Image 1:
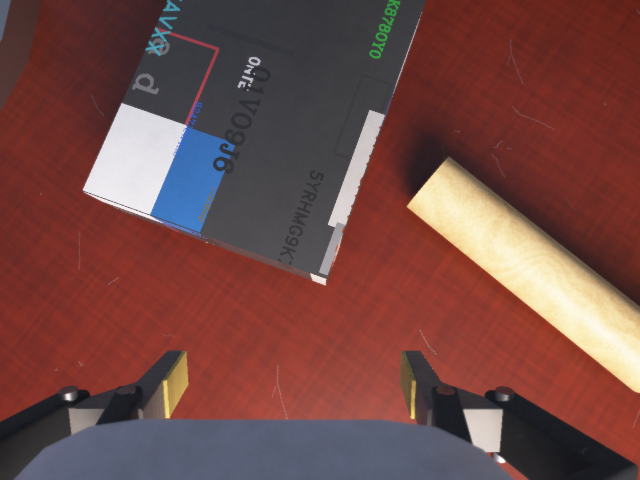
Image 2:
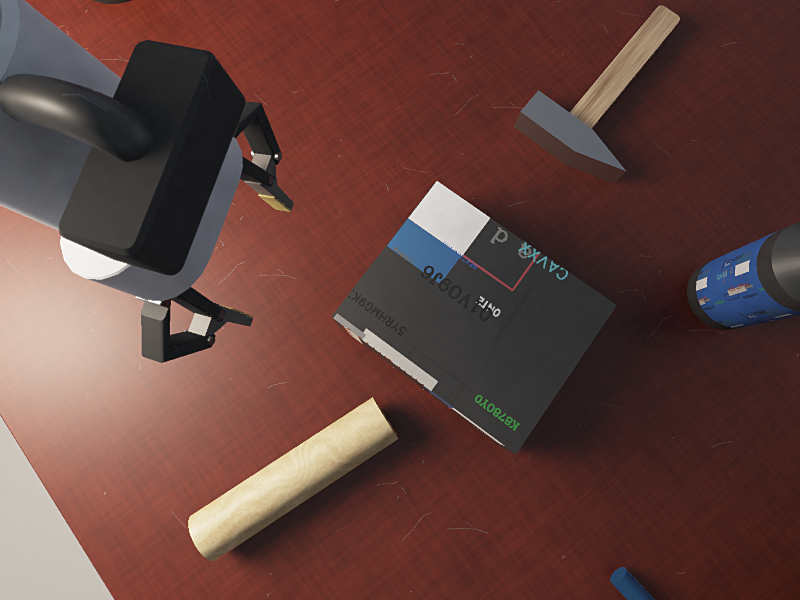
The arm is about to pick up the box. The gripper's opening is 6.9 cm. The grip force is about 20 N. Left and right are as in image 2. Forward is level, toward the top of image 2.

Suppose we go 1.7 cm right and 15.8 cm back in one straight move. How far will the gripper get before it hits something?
All the way
